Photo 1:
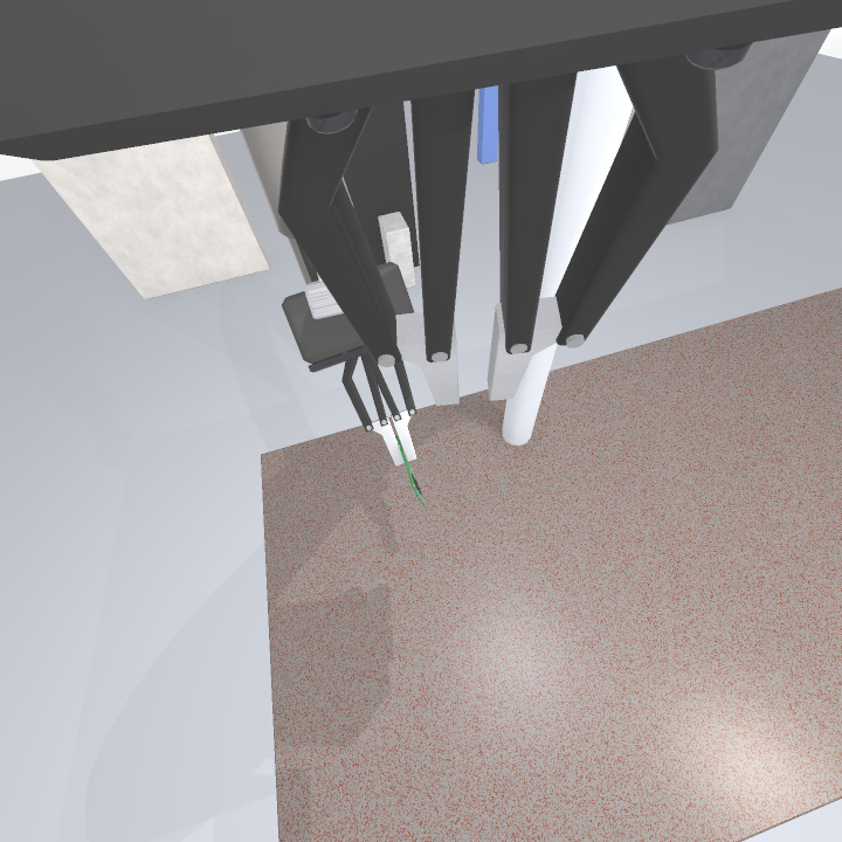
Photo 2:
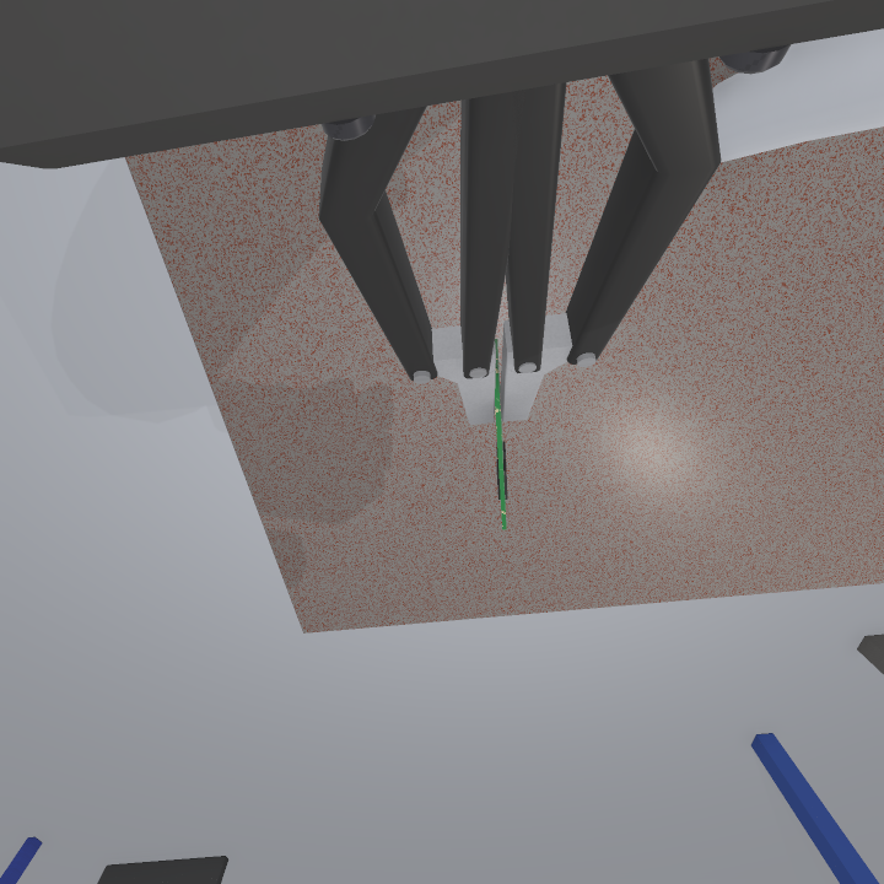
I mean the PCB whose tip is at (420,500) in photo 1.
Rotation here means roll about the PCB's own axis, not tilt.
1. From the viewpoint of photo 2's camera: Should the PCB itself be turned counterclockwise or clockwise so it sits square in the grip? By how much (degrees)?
counterclockwise, 5°

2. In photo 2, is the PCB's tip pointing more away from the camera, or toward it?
away
